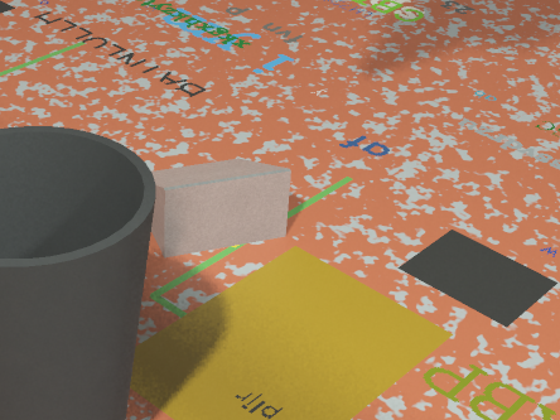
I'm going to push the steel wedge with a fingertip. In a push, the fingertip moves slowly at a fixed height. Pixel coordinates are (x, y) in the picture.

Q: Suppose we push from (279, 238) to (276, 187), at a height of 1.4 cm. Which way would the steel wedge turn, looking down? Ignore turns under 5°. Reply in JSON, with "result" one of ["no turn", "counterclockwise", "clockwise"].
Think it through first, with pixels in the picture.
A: In the picture, it goes mostly up.
The center of mass is at (210, 196). Projected to the push's height, it's at (210, 191).
The push's line passes right of the center of mass.
Pushing up, right of the center of mass, turns it counterclockwise.
Answer: {"result": "counterclockwise"}
